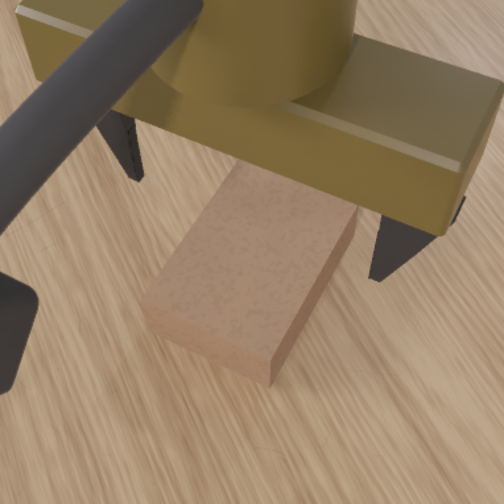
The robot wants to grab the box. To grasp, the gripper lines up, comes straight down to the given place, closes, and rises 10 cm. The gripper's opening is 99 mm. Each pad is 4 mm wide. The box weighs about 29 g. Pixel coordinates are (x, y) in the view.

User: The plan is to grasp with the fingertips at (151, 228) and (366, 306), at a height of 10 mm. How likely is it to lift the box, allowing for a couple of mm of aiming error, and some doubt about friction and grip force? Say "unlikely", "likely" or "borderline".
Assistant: likely
